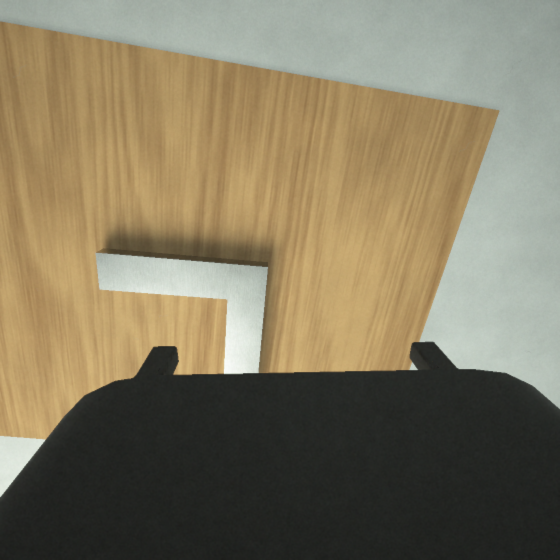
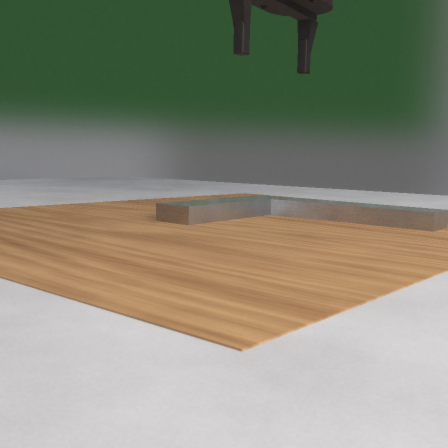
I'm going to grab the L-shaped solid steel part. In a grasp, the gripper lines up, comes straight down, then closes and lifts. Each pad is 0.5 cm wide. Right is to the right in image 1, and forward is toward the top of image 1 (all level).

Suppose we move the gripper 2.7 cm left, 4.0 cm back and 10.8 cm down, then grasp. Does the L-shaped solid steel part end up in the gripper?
Yes.

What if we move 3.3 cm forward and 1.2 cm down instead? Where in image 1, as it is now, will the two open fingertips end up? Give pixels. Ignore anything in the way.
[176, 266] and [409, 264]

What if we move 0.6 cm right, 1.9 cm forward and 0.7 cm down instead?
[191, 305] and [423, 302]
